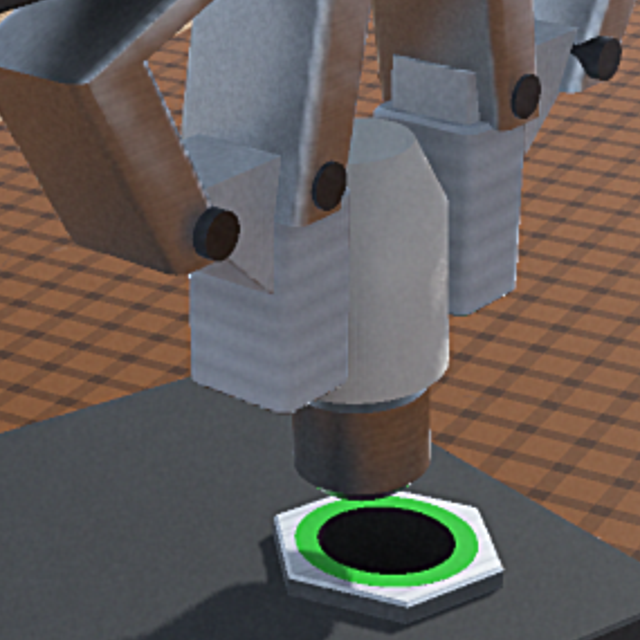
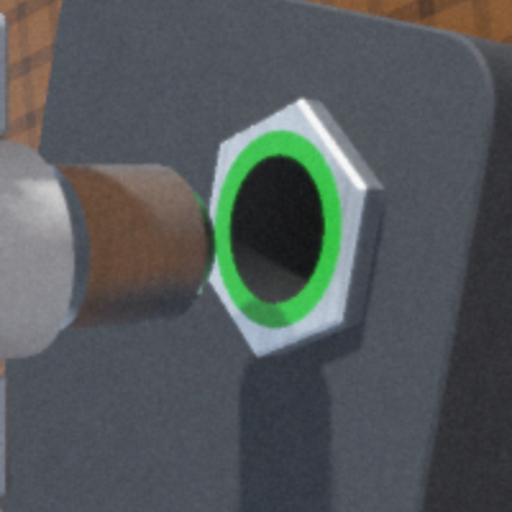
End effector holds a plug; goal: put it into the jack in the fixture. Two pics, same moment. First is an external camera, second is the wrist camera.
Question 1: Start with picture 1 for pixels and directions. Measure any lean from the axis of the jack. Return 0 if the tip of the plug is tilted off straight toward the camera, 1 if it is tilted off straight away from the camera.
1

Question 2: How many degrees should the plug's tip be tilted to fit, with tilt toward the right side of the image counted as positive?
-4°

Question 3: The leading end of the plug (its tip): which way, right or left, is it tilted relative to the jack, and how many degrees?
Right, 4°

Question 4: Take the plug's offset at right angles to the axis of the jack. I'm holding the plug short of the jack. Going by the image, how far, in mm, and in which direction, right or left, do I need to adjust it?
3 mm, right

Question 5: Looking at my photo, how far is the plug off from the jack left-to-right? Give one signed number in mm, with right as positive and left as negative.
-3 mm
